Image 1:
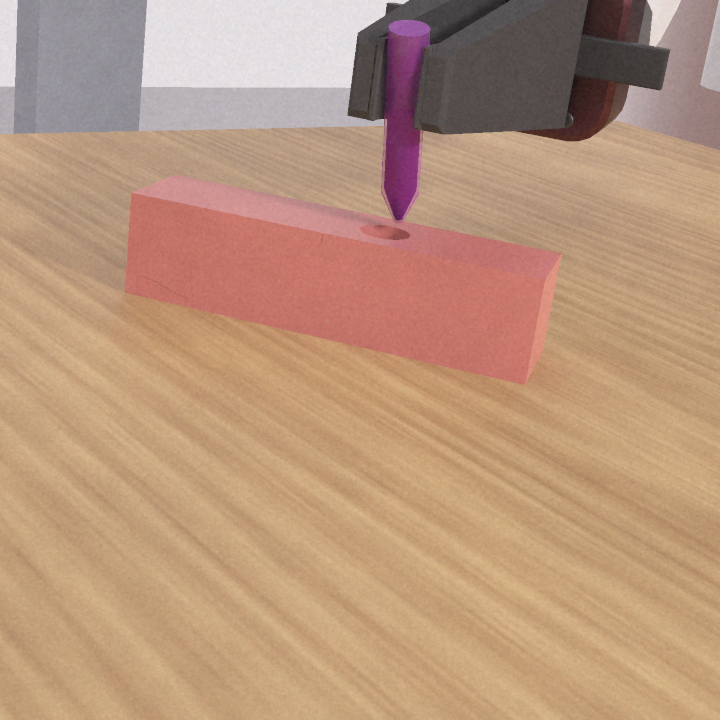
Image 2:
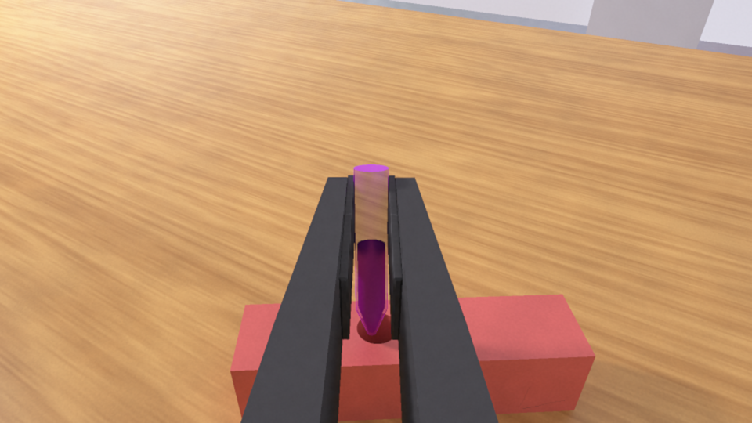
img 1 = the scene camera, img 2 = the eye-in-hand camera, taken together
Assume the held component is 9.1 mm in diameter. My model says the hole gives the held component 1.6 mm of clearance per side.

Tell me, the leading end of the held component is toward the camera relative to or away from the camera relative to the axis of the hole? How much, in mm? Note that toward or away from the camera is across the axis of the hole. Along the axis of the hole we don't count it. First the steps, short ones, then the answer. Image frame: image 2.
Image 2: tip at (371, 333), hole at (377, 327)
Image 1: tip at (398, 221), hole at (384, 232)
Let g be the gap along the axis, d the offset away from image 2's camera, and s the offset to the right in image 2
s ≈ -1.6 mm
In image 2 it looks -1.6 mm out along the axis: 0.67 g + 0.74 d + 0.01 s = -1.6
In image 1 it looks 3.0 mm out along the axis: 0.97 g - 0.25 d + 0.08 s = 3.0
Solving: g = 2.2 mm, d = -4.1 mm
So: Toward, 4.1 mm
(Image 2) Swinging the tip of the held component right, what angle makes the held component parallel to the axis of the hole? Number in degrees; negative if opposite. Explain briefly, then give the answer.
Tip at (371, 333)
30 mm back along its center line: (371, 235)
If it were straight, that would be at (372, 252)
The difference has a component of 1.5 px left
At about 3.83 px/mm, that's 1.5 / 3.83 = 0.4 mm
Its top leans asin(0.4 / 30) = 1° that way, so its tip points right
So: -1
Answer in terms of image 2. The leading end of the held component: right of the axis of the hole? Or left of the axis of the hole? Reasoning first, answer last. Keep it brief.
Tip at (371, 333), hole at (377, 327)
Gap along the axis ≈ 2.2 mm
Pushed straight in, it lands at (371, 338)
Its miss has a component of 5.5 px left
Scale that way ≈ 3.4 px/mm
Offset = 5.5 / 3.4 = 1.6 mm
So: Left
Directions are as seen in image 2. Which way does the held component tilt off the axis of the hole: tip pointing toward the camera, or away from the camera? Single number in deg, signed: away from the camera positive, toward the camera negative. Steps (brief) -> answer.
Tip at (371, 333)
30 mm back along its center line: (371, 235)
If it were straight, that would be at (372, 252)
The difference has a component of 20.9 px away from the camera
At about 2.35 px/mm, that's 20.9 / 2.35 = 8.9 mm
Its top leans asin(8.9 / 30) = 17° that way, so its tip points toward the camera
So: -17
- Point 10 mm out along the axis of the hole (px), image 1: (390, 191)
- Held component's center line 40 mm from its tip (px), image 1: (407, 64)
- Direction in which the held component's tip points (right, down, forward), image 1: [-0.03, 0.79, 0.61]
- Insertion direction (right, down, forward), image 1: [-0.13, 0.92, 0.36]
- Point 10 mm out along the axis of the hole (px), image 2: (377, 303)
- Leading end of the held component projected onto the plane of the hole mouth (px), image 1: (397, 230)
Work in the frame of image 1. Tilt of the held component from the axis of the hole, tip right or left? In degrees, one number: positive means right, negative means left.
4
